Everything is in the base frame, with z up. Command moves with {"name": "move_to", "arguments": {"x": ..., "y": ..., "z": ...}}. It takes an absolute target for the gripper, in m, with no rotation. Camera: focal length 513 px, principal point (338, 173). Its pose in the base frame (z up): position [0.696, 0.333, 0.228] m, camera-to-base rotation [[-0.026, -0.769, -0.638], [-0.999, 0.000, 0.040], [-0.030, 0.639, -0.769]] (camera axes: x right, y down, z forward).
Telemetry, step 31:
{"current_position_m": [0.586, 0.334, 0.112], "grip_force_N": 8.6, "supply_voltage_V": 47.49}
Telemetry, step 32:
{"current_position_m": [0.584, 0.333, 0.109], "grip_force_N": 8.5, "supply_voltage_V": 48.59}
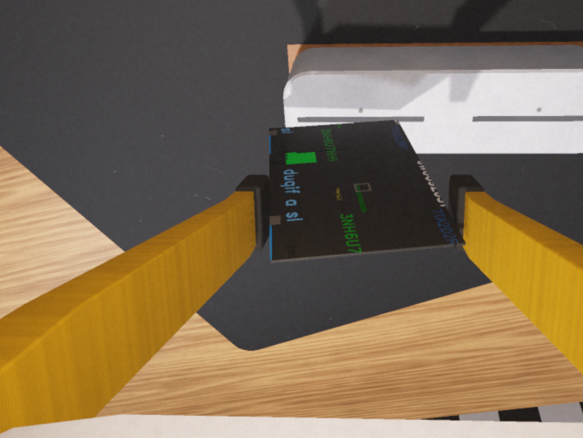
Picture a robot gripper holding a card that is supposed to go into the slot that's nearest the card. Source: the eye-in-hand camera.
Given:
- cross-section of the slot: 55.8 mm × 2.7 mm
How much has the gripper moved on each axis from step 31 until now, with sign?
[-0.002, -0.001, -0.003]
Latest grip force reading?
8.5 N
